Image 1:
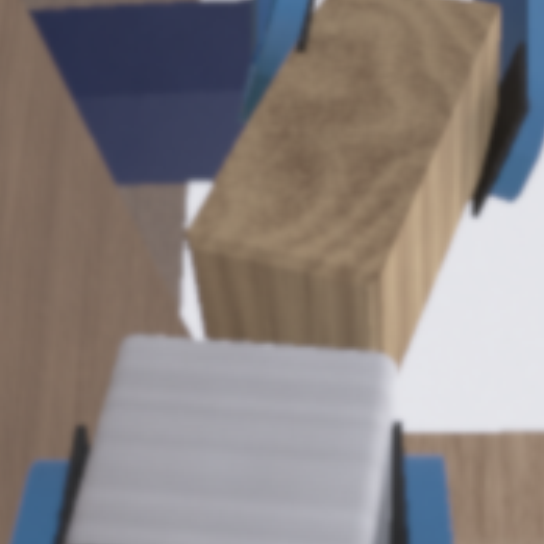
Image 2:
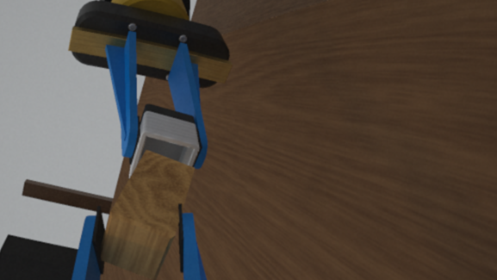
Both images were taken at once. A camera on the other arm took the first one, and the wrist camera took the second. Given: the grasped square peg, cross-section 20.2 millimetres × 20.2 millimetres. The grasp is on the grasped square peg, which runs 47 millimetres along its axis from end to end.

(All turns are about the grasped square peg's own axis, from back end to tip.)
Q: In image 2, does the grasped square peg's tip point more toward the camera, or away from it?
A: away
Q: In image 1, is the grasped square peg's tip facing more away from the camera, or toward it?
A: toward
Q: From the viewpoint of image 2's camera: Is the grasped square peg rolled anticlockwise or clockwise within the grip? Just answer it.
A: clockwise
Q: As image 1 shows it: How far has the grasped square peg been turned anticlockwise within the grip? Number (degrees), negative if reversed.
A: 19
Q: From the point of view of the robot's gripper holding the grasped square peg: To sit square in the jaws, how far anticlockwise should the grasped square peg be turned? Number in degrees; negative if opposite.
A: 19
